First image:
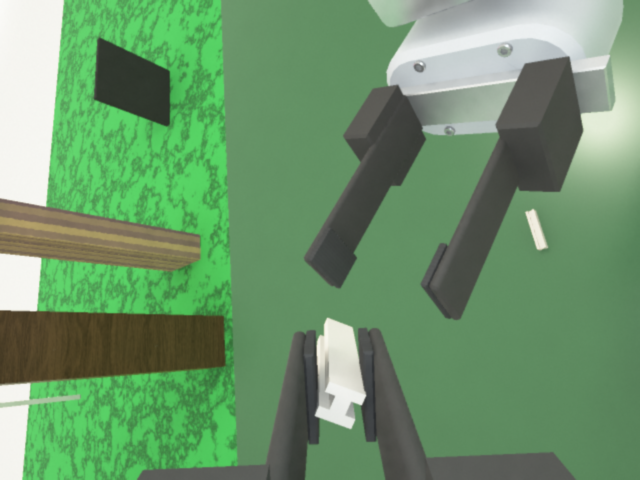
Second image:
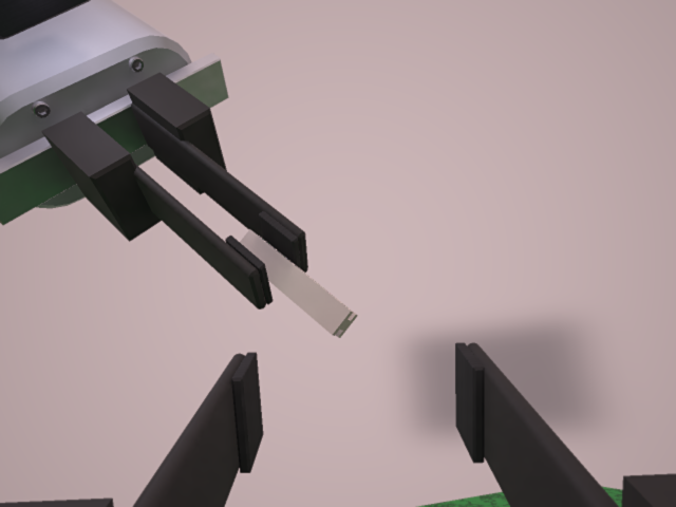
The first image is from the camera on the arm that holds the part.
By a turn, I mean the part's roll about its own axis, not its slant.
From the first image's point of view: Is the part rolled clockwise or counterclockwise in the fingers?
Clockwise
